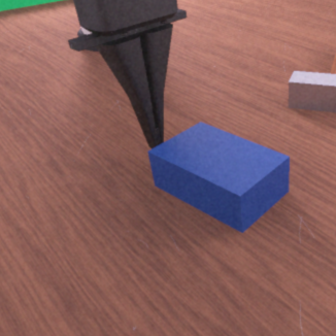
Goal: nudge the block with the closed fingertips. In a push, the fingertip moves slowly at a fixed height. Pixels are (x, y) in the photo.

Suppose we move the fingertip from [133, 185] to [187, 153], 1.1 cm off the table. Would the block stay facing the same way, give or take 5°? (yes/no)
no
